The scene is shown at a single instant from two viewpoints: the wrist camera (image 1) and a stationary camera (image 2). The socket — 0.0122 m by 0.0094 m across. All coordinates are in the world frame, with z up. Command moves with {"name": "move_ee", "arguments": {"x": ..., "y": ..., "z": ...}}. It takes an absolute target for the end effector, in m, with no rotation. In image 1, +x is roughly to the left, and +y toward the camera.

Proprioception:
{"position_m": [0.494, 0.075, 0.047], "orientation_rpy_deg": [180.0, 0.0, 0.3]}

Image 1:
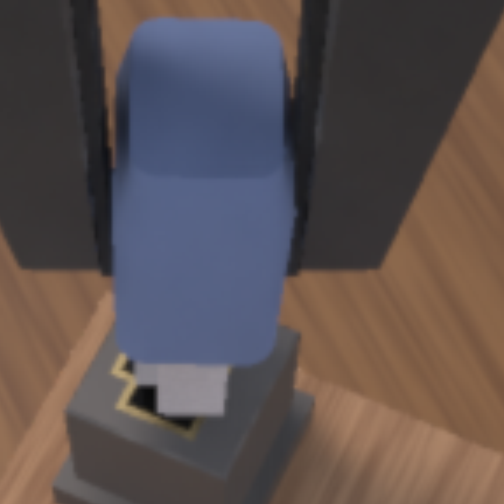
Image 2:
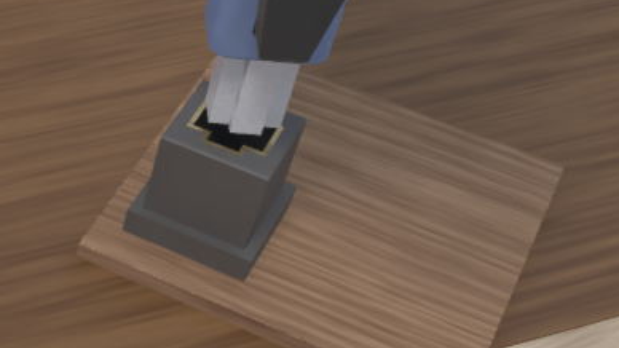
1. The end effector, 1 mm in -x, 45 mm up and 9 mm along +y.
{"name": "move_ee", "arguments": {"x": 0.493, "y": 0.084, "z": 0.092}}
